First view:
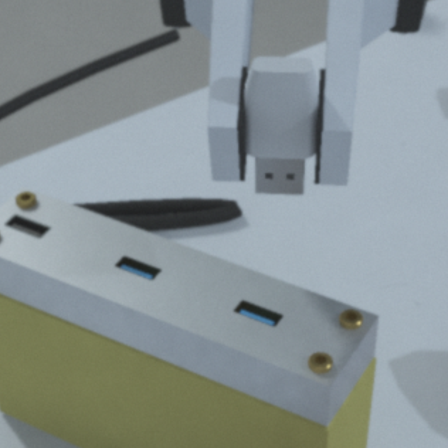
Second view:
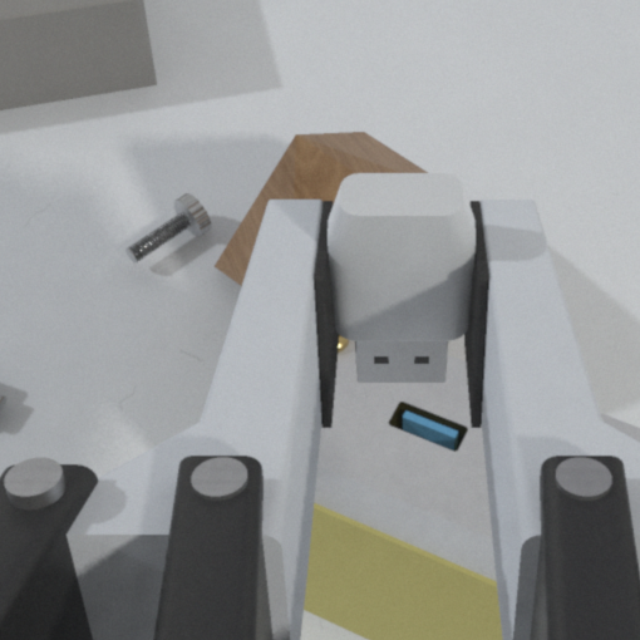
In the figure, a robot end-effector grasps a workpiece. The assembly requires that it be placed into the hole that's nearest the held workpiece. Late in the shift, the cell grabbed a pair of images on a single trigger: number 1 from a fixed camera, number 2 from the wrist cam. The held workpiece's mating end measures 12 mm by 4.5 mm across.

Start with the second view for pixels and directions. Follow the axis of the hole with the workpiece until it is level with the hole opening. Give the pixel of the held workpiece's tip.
[401, 481]

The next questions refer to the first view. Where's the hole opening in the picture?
[258, 313]

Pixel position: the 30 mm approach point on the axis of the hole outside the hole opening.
[258, 224]

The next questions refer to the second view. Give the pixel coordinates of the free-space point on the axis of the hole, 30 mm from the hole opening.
[432, 320]

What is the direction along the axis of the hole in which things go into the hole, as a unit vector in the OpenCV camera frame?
[0.00, 0.60, 0.80]

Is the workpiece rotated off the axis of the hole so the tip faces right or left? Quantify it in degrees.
0.0°

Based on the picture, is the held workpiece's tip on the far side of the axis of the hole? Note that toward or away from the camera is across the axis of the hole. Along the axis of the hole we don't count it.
No

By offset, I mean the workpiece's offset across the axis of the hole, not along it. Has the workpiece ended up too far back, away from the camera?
No

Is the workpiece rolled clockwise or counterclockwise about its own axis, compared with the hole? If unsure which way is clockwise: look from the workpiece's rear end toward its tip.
Counterclockwise

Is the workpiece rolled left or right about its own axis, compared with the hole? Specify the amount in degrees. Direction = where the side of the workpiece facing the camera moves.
Right, 24.8°

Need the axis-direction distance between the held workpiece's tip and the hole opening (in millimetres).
33 mm

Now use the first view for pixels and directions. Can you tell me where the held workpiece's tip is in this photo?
[279, 189]

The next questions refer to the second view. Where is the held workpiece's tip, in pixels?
[401, 369]

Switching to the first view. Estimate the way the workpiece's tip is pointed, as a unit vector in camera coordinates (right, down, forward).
[0.03, 0.69, 0.72]

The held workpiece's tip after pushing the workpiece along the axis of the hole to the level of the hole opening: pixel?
[277, 287]

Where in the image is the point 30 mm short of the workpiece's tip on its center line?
[282, 84]

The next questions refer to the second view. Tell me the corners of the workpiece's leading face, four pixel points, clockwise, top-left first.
[357, 355], [445, 355], [446, 383], [357, 383]

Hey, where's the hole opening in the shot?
[428, 426]

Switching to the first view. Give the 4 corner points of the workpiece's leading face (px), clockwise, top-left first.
[256, 182], [304, 184], [303, 195], [254, 194]

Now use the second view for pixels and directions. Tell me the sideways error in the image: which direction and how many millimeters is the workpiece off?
Left, 4 mm

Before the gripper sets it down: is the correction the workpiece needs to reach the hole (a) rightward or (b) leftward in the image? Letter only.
a
